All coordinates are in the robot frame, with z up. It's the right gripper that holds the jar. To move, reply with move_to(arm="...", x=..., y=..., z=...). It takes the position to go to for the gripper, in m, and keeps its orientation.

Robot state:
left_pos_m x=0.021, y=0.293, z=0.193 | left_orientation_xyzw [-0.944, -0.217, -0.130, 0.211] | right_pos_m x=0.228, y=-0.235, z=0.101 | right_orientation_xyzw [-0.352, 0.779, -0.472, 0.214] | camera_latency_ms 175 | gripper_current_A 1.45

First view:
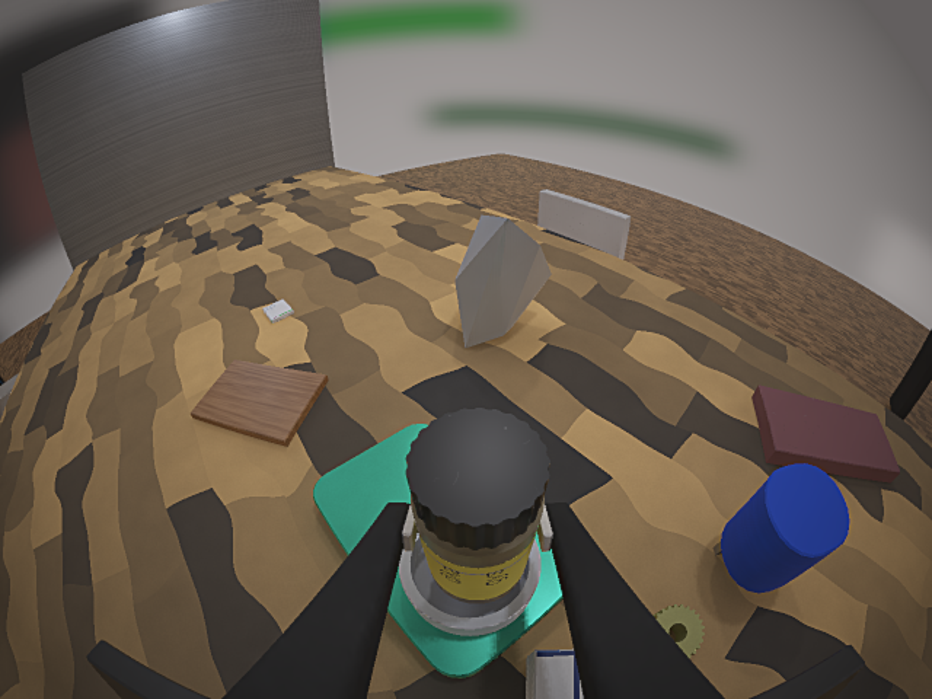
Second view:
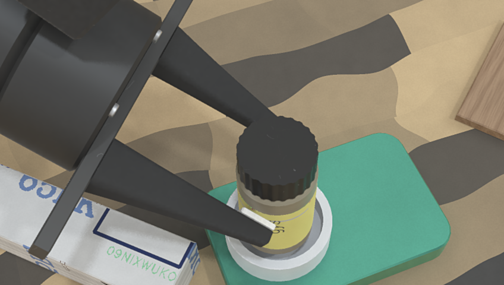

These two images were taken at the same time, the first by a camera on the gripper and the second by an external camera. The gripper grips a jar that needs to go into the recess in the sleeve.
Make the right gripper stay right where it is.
move_to(arm="right", x=0.228, y=-0.235, z=0.101)
